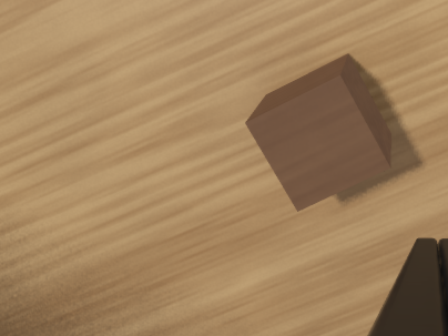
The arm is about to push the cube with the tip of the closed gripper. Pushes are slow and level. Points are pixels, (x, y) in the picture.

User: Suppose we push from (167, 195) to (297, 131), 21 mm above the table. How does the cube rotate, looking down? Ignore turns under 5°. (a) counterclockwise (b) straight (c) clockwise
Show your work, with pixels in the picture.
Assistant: In the picture, it goes mostly right.
The center of mass is at (324, 128). Projected to the push's height, it's at (321, 137).
The push's line passes above the center of mass.
Pushing right, above the center of mass, turns it clockwise.
Answer: c
